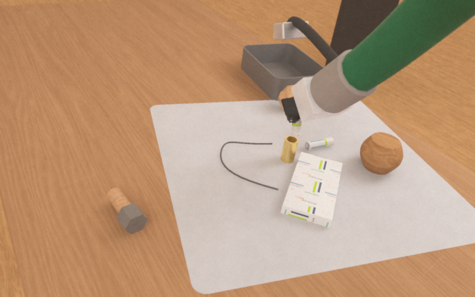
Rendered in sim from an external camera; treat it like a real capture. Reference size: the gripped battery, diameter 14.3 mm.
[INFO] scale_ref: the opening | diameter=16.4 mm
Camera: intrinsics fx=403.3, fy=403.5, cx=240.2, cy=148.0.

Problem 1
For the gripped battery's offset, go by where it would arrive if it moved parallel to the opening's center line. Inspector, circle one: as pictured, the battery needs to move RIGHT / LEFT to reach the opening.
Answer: Left
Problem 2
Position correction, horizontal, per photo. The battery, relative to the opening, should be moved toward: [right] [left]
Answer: Left
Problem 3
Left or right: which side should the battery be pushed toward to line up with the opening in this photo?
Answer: left
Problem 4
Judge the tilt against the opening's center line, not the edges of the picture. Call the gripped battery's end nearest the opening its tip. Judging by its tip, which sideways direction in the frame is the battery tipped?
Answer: Right
